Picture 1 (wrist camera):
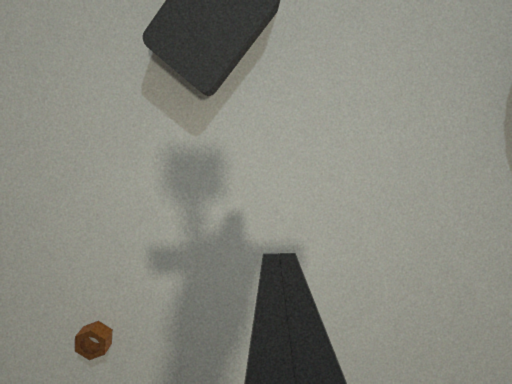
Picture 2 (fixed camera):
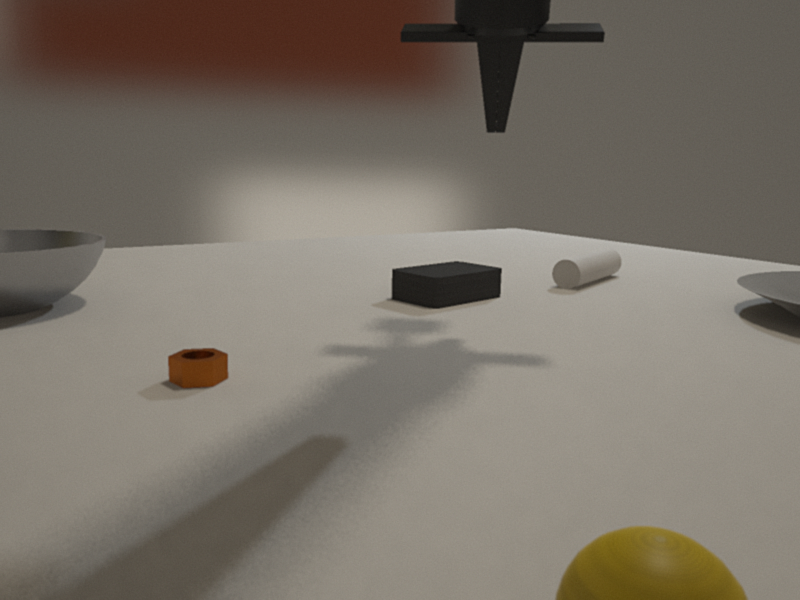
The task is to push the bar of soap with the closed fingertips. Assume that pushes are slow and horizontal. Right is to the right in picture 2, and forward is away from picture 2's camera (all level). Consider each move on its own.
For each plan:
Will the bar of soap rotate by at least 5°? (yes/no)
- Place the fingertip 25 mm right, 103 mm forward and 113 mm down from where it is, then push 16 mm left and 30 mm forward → yes
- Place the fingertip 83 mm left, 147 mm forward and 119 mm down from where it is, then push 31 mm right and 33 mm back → yes
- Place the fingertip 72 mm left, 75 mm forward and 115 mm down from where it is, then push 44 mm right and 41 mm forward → no
